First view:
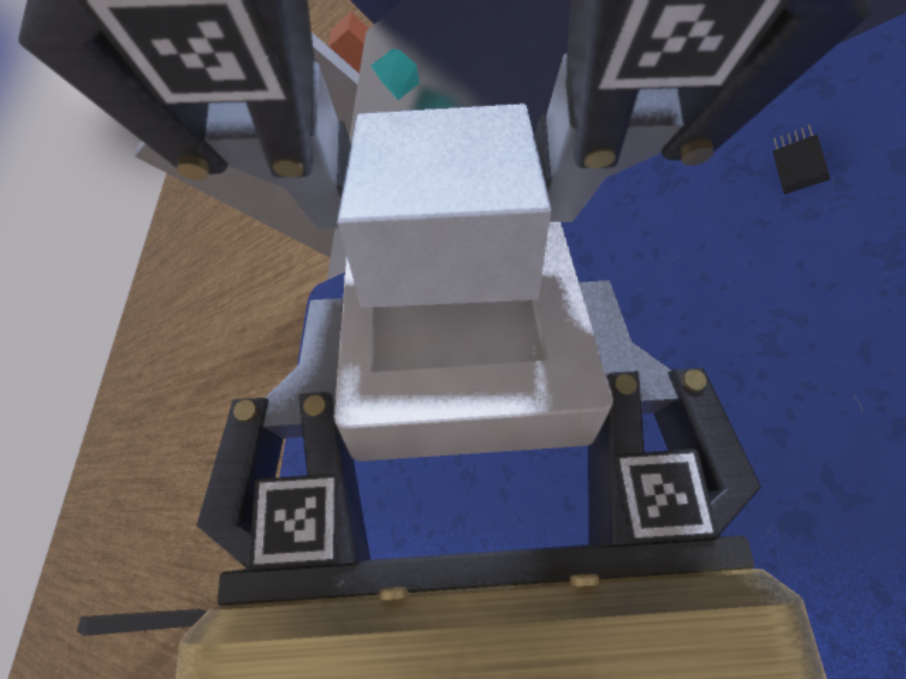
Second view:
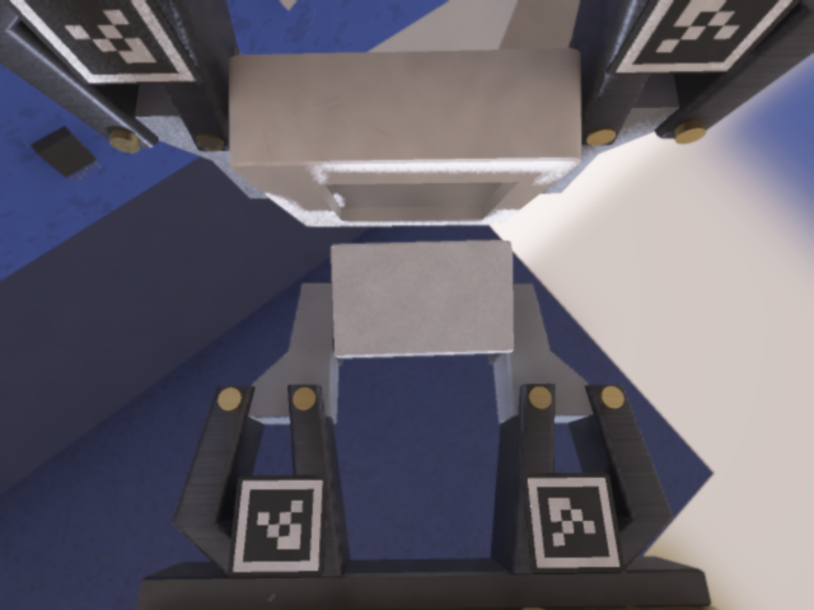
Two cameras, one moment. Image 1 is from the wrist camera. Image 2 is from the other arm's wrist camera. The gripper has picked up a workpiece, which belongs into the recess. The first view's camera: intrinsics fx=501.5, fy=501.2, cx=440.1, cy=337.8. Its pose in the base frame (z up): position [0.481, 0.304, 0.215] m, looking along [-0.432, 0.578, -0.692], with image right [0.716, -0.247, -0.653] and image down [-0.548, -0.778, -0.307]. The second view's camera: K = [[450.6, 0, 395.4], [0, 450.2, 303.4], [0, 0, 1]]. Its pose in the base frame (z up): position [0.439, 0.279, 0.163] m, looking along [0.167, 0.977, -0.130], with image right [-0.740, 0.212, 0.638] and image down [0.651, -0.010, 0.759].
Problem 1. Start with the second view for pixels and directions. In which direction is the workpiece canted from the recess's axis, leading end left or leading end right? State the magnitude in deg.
Left, 1°
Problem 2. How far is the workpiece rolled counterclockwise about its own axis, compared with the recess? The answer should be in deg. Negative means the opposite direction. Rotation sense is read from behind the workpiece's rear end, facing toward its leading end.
-3
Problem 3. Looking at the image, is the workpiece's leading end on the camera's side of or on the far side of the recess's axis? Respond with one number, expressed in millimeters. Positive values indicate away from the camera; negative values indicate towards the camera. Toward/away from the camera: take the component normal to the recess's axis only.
8.3
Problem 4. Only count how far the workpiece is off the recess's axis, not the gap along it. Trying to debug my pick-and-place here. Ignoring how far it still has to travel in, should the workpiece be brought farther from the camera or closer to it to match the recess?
Closer
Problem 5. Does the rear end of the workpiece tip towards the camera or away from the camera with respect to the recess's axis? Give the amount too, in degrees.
Away, 2°
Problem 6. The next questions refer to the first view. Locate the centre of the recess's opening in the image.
(453, 298)
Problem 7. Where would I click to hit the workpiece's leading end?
(447, 246)
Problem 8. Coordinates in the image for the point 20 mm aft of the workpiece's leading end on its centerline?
(442, 167)
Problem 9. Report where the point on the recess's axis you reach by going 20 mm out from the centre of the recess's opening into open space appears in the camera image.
(451, 232)
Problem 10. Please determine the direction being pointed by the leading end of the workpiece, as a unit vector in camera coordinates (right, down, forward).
[0.06, 0.62, 0.78]
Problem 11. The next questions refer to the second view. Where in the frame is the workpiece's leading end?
(415, 248)
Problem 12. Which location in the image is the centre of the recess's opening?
(413, 205)
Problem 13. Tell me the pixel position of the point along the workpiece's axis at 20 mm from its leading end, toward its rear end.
(417, 332)
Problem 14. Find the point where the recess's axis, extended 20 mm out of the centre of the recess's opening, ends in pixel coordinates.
(414, 295)
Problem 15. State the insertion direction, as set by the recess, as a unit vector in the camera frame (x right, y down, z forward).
[-0.01, -1.00, -0.01]
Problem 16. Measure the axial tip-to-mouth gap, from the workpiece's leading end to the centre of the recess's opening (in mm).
8.7 mm
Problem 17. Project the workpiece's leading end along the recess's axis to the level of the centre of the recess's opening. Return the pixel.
(415, 212)
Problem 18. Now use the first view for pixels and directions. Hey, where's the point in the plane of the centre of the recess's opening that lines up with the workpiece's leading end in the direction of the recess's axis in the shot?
(448, 272)
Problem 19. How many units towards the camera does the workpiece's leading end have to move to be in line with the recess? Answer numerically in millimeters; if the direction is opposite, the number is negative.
8.2
